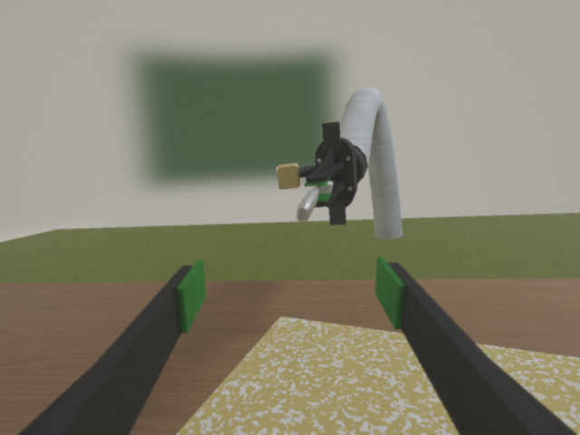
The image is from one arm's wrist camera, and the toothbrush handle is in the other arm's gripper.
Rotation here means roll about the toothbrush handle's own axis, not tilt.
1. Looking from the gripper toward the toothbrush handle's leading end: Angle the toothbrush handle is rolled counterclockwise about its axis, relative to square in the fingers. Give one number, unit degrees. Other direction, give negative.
16
